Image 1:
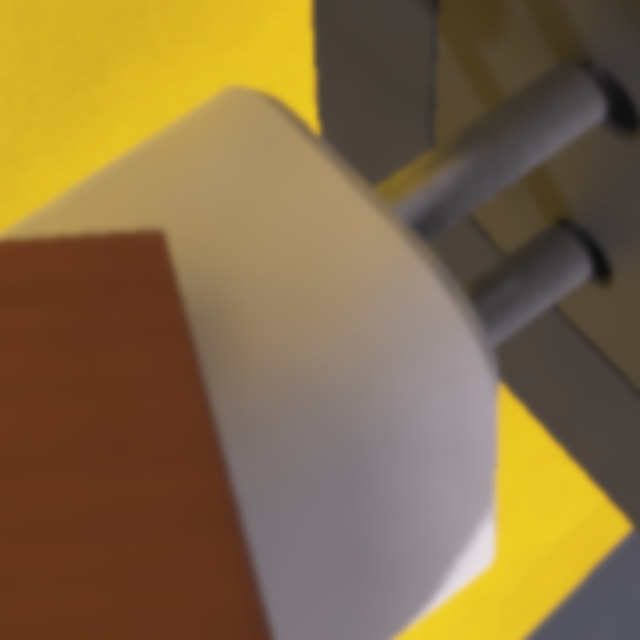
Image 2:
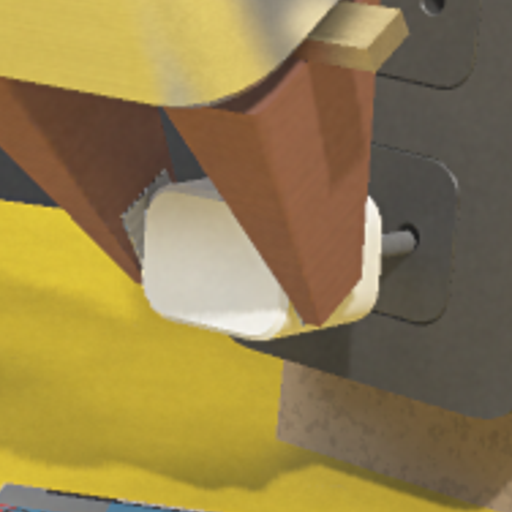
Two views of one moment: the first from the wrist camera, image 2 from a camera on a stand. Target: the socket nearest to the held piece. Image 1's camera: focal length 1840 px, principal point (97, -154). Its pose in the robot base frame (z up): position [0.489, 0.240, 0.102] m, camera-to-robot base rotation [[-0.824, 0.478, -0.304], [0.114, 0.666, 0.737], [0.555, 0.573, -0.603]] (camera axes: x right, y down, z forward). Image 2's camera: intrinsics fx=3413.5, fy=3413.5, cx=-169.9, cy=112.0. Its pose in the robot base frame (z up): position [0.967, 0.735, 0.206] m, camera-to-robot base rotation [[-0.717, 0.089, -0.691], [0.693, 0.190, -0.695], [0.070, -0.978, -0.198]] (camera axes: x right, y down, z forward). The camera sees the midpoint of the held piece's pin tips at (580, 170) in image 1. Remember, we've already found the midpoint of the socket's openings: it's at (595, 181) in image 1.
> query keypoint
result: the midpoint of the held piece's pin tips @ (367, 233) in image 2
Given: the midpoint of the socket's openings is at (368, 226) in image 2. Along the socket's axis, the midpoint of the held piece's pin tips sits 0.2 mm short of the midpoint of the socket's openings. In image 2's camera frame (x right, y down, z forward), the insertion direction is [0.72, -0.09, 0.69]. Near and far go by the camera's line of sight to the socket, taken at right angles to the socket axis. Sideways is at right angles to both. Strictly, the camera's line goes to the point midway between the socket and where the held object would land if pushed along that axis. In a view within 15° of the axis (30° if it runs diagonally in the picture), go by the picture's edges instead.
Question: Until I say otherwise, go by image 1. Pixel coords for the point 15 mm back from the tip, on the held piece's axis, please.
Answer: (408, 293)

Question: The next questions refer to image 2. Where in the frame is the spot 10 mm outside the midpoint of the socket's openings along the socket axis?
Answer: (336, 232)

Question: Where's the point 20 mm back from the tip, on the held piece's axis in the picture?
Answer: (303, 245)

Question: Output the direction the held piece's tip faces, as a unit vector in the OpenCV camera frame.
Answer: [0.72, -0.09, 0.69]

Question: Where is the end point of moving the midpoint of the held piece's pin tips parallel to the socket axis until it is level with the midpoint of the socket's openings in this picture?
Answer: (368, 233)

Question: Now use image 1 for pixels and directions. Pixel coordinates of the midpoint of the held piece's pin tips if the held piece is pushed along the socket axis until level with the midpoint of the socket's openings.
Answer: (581, 169)

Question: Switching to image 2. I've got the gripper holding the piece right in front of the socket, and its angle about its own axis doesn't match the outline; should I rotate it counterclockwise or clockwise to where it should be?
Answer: Rotate it 3° clockwise.

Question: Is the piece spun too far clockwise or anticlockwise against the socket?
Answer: anticlockwise

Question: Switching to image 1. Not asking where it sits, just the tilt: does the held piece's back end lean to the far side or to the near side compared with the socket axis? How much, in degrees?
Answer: 0°

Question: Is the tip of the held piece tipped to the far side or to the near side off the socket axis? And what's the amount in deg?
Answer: 0°
